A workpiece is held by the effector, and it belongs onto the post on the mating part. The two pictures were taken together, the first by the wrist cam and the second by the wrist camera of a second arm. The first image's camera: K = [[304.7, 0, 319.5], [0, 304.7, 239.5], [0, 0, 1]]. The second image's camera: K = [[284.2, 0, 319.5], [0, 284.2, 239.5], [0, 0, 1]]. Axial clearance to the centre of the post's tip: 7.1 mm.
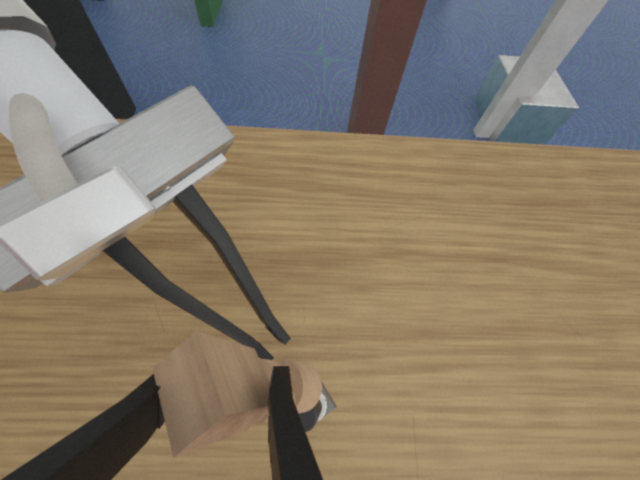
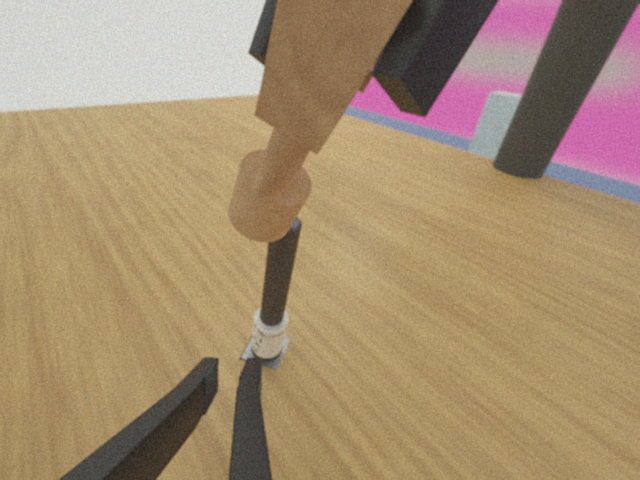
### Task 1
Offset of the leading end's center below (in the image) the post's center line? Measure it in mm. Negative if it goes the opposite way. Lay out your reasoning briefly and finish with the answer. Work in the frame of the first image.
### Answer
Leading end at [301, 386], post at [304, 417]
Gap along the axis ≈ 7.1 mm
Pushed straight on, it lands at [302, 386]
Its miss has a component of 30.9 px up in the image
Scale that way ≈ 2.09 px/mm
Offset = 30.9 / 2.09 = 14.8 mm
Final answer: -14.8

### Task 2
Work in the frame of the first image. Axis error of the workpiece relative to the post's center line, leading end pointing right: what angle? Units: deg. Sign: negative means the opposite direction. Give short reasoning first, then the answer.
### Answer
Leading end at [301, 386]
50 mm back along its center line: [244, 387]
If it were straight, that would be at [287, 388]
The difference has a component of 45.4 px left
At about 2.56 px/mm, that's 45.4 / 2.56 = 17.7 mm
Its back end leans asin(17.7 / 50) = 21° that way, so its leading end points right
Final answer: 21
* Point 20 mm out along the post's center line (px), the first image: [300, 421]
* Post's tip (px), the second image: [286, 219]
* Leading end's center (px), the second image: [260, 216]
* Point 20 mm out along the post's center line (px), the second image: [293, 178]
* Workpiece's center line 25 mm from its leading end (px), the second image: [280, 170]
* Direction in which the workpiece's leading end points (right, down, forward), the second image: [-0.41, 0.52, 0.75]
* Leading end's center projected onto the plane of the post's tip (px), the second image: [259, 230]

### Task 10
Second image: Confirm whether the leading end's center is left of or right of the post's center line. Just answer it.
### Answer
Left

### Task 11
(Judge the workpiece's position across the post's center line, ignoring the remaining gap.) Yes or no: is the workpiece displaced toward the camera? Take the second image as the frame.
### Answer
Yes
